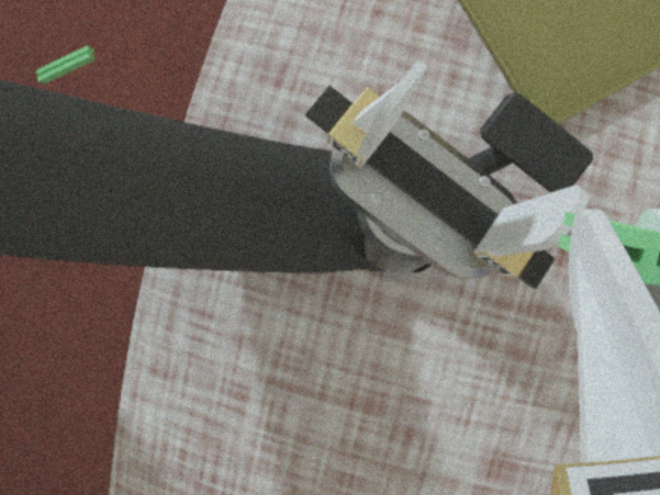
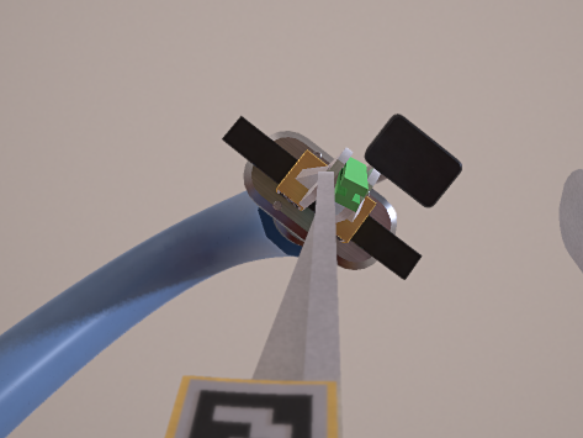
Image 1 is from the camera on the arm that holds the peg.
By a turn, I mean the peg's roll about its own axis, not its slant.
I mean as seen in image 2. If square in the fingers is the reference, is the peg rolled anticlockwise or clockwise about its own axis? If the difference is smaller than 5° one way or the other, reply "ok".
anticlockwise
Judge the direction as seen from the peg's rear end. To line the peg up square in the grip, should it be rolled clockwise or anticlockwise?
anticlockwise
